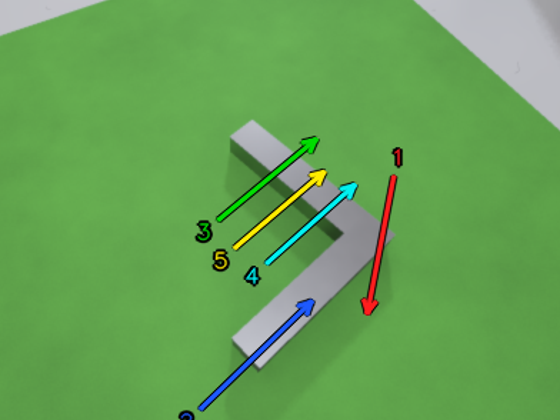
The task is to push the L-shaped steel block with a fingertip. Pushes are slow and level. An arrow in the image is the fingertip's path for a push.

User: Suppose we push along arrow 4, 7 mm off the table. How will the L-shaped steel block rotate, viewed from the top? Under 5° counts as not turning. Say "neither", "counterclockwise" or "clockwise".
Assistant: neither
